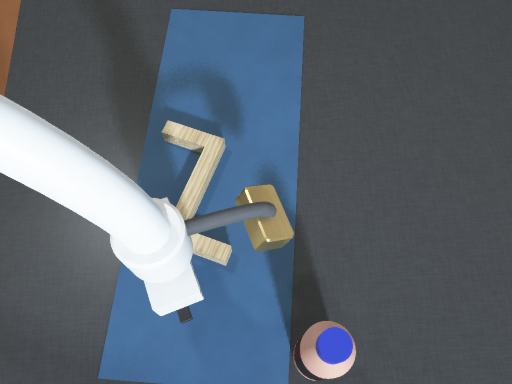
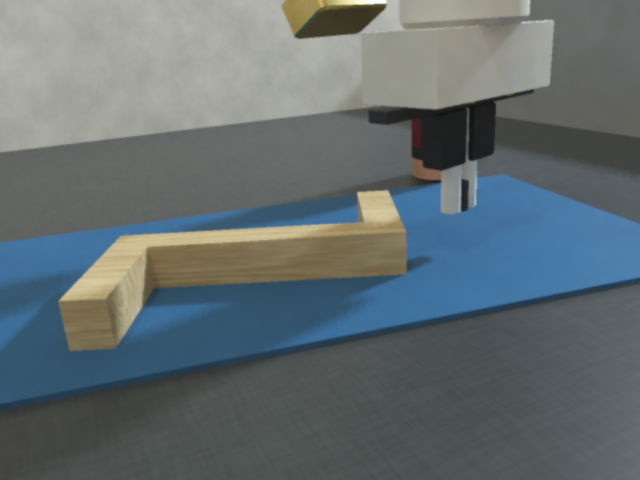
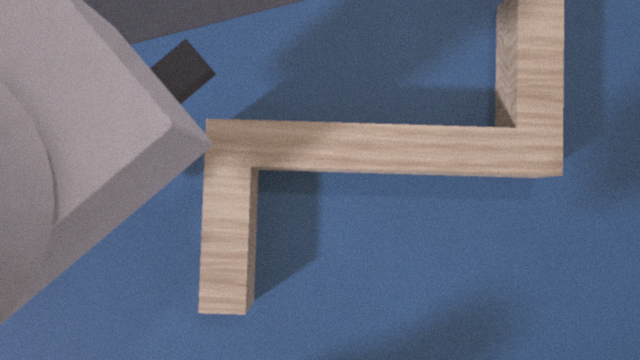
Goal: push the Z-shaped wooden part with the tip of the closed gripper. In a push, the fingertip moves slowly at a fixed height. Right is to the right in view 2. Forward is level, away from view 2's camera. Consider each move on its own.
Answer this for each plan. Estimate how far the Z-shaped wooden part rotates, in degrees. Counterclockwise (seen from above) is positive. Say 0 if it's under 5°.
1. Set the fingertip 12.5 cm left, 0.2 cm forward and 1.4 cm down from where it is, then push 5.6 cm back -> 25
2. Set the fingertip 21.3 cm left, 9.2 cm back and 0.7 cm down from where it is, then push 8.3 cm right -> 20
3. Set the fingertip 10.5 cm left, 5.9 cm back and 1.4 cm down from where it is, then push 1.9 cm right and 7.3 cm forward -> 19
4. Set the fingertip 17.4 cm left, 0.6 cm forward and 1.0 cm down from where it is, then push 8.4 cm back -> 30
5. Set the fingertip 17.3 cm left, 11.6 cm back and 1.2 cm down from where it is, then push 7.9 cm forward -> -24
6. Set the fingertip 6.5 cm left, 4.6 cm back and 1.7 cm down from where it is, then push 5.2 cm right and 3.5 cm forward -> 8
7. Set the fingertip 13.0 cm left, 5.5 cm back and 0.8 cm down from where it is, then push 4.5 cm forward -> -19
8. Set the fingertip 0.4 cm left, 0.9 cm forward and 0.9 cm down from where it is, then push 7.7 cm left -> 13
